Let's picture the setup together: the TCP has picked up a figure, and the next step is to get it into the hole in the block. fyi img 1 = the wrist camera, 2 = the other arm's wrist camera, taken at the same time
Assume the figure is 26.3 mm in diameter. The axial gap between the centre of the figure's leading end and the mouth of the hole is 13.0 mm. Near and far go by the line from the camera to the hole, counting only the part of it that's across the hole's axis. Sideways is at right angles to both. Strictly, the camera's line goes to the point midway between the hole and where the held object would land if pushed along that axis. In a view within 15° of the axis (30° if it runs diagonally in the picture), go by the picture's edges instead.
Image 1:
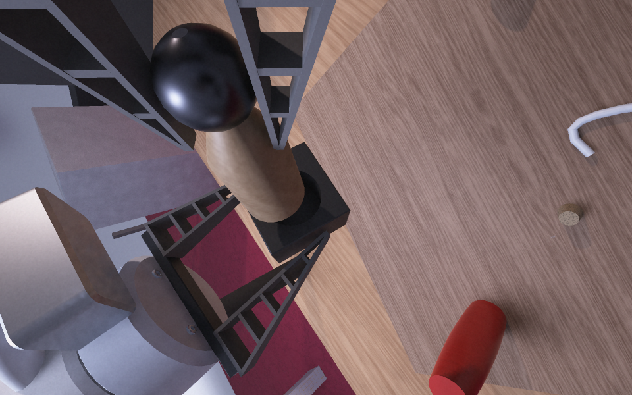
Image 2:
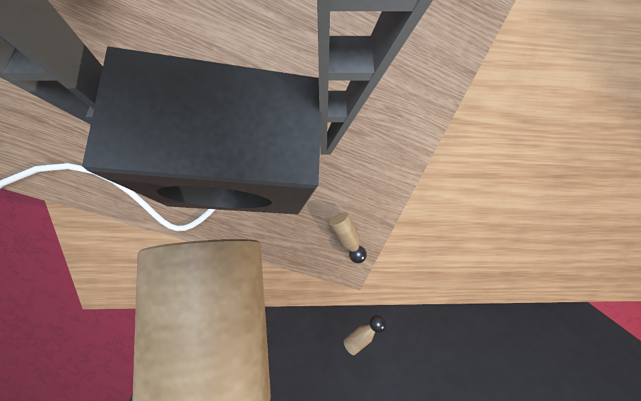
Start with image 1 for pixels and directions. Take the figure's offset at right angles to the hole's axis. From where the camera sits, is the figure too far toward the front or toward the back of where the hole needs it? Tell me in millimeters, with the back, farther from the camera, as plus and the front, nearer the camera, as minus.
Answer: -1.9 mm
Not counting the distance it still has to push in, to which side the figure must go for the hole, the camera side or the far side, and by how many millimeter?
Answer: To the far side, 1.9 mm.
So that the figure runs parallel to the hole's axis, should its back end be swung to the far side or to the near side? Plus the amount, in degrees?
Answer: 7° to the near side
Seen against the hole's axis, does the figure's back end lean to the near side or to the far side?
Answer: Far side
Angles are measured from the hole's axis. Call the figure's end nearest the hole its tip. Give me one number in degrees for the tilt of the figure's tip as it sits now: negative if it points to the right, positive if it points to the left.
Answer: -5°
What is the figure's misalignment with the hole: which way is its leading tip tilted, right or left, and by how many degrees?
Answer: Right, 5 degrees
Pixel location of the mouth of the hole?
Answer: [291, 196]
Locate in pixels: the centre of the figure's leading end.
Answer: [274, 194]
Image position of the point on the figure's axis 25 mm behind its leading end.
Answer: [255, 161]
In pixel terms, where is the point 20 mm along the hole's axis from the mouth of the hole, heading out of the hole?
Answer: [286, 178]
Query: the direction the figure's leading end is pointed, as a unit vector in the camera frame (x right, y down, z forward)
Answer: [0.12, 0.44, 0.89]
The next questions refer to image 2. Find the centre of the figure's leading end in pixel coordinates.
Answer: [204, 246]
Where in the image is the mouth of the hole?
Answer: [217, 199]
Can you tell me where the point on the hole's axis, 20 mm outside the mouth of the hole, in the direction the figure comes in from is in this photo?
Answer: [209, 274]
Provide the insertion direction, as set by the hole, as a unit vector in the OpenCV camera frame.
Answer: [0.04, -0.98, 0.19]
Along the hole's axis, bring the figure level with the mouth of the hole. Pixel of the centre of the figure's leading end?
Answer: [210, 193]
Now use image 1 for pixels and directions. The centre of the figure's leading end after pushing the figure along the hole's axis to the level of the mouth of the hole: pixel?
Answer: [279, 204]
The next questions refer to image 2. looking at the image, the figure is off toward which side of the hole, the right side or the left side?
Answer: the left side
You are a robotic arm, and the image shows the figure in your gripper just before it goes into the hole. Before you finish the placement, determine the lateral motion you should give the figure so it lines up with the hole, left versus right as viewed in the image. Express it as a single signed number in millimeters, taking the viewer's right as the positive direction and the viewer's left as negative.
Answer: +2.0 mm
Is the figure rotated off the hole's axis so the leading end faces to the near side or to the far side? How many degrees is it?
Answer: 5° to the far side
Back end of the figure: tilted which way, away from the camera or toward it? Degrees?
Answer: Toward the camera, 5°
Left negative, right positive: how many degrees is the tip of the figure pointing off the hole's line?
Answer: -7°
